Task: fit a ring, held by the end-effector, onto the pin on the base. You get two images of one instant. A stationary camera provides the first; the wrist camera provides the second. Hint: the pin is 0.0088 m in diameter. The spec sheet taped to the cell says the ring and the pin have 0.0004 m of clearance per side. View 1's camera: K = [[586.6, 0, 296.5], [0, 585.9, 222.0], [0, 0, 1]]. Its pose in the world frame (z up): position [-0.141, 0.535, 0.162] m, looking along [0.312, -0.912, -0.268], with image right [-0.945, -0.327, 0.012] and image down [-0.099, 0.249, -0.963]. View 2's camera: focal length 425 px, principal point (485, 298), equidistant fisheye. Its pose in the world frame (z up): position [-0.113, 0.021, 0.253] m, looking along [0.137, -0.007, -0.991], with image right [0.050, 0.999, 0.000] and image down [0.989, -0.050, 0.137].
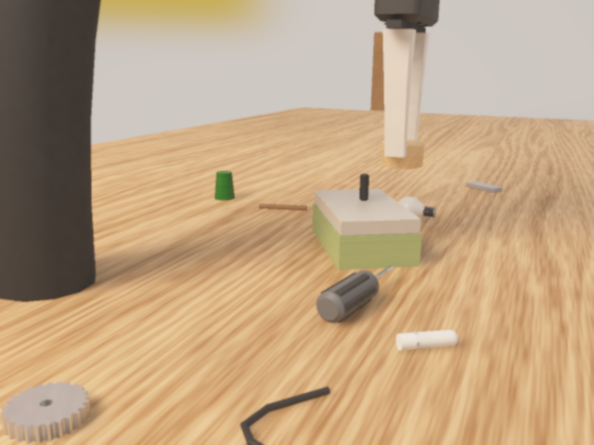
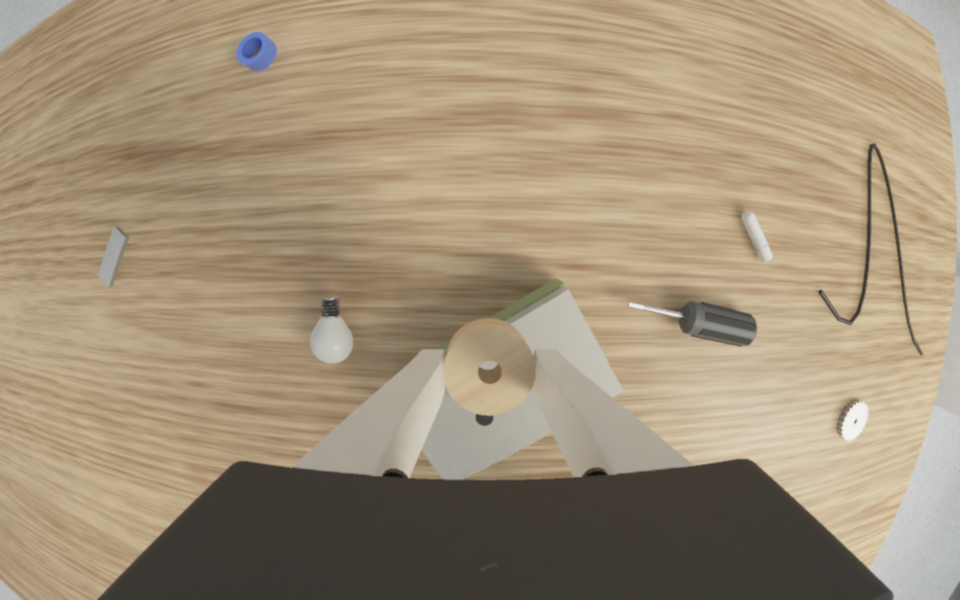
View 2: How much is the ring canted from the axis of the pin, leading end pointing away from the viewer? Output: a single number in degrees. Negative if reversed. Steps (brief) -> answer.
If it were straight, the ring would be seen about 16° from end-on
It's seen about 15° from end-on
Its back end leans 16 - 15 = 1° toward the viewer, so its leading end points away from the viewer
So: 1
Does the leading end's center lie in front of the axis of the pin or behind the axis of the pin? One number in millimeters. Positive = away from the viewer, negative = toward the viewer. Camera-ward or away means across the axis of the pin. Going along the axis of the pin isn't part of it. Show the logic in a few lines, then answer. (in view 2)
View 2: leading end at (487, 359), pin at (484, 418)
View 1: leading end at (401, 164), pin at (364, 174)
Let g be the gap along the axis, d the offset away from view 2's camera, and s the offset to the right in view 2
s ≈ 1.7 mm
In view 2 it looks -26.0 mm out along the axis: 0.41 g + 0.91 d - 0.01 s = -26.0
In view 1 it looks 9.3 mm out along the axis: 0.98 g + 0.05 d - 0.18 s = 9.3
Solving: g = 11.5 mm, d = -33.7 mm
So: -33.7
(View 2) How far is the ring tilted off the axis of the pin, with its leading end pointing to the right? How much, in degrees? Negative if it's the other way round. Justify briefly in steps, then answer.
Leading end at (487, 359)
10 mm back along its center line: (488, 365)
If it were straight, that would be at (488, 365)
The difference has a component of 0.8 px to the right
At about 2.42 px/mm, that's 0.8 / 2.42 = 0.3 mm
Its back end leans asin(0.3 / 10) = 2° that way, so its leading end points to the left
So: -2
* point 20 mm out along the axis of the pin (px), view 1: (365, 152)
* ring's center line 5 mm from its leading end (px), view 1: (402, 159)
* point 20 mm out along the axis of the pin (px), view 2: (484, 437)
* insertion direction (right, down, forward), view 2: [0.00, -0.14, 0.99]
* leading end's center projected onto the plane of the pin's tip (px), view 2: (487, 352)
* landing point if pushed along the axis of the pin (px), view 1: (401, 177)
